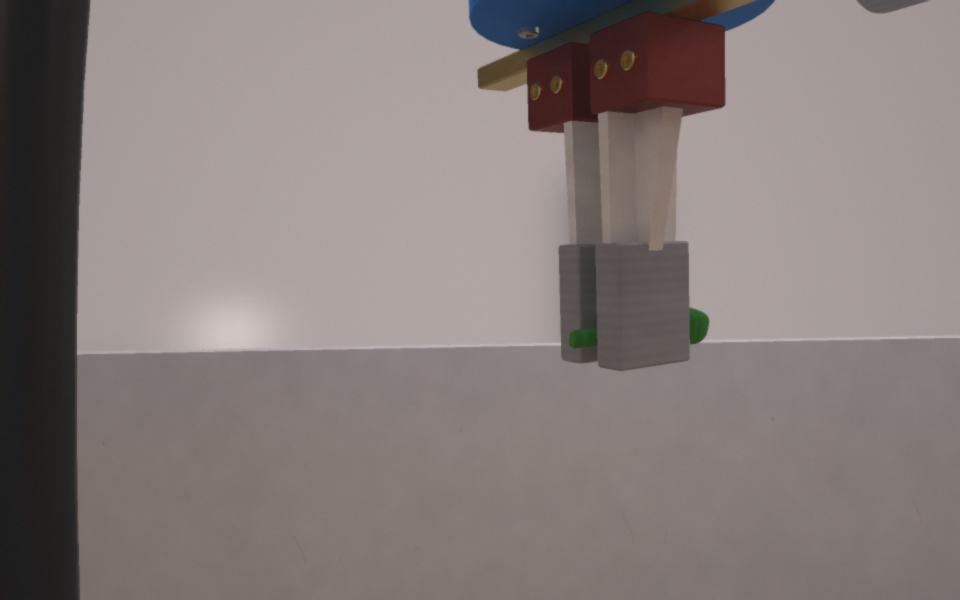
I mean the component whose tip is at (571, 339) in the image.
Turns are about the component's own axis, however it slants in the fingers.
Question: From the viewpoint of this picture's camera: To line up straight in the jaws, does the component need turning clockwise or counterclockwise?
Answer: counterclockwise
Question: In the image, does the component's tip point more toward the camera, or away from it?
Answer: toward
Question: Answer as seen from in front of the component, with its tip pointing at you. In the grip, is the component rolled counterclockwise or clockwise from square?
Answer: clockwise
